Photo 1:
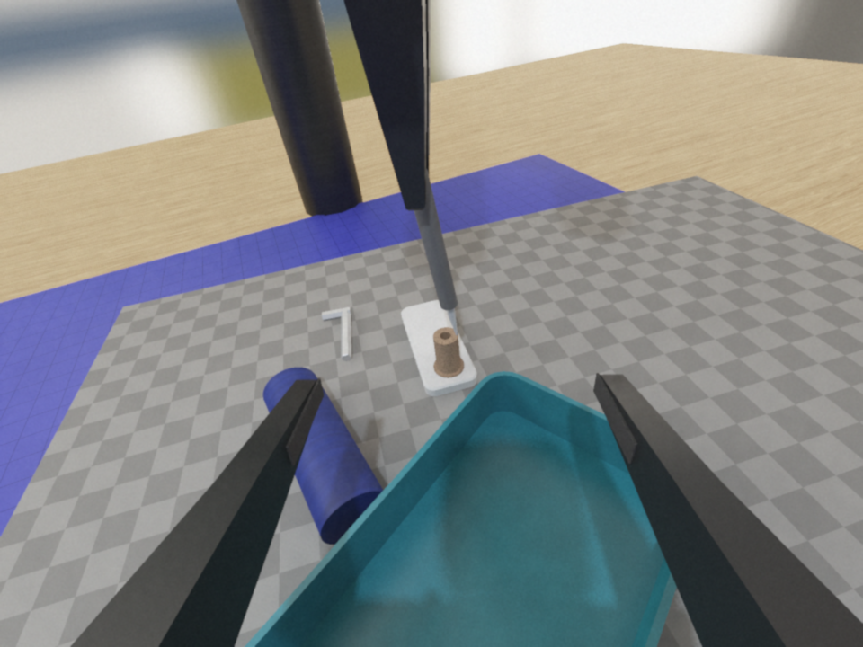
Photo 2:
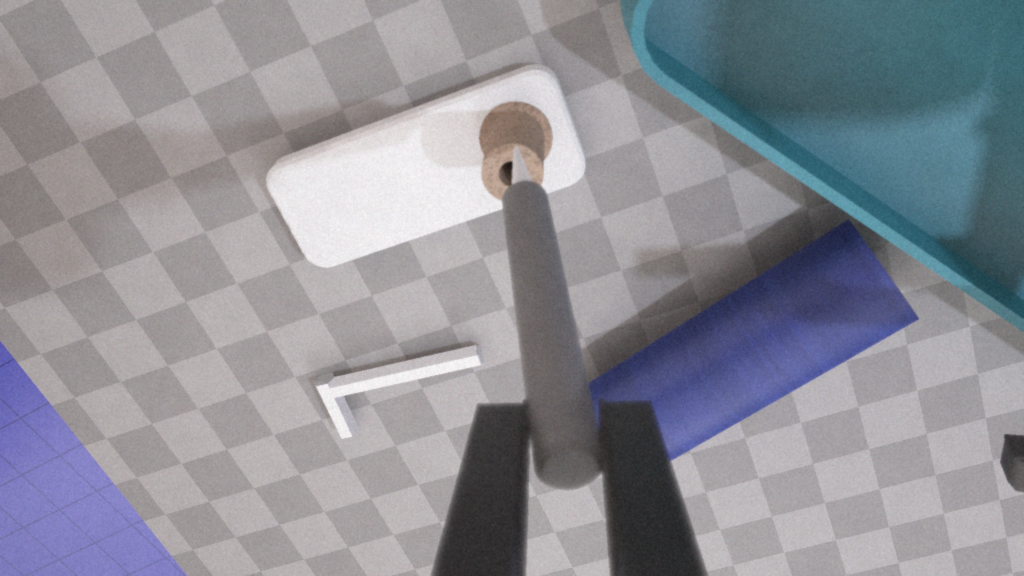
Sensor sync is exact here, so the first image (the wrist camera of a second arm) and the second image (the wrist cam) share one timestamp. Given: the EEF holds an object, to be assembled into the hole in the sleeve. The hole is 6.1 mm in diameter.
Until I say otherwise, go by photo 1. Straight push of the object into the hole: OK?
Not yet. Swing the object's tail end 6° to the right and 5° further from the camera, pivoting on its tip. Move the object 6 mm to the left and 2 mm further from the camera. Then guide it straight in.
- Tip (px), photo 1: x=456, y=334
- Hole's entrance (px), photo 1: x=445, y=335
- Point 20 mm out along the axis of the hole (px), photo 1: x=442, y=306
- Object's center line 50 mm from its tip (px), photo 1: x=438, y=260
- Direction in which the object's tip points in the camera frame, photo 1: [0.21, 0.67, 0.71]
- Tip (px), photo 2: x=516, y=149
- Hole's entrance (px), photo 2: x=512, y=174
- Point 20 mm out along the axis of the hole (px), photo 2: x=508, y=211
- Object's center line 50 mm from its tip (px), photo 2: x=538, y=280
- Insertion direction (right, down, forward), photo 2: [0.04, -0.48, 0.87]
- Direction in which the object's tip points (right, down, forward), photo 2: [-0.07, -0.56, 0.82]
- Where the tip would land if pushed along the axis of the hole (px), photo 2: x=516, y=147
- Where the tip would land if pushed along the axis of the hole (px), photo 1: x=456, y=336
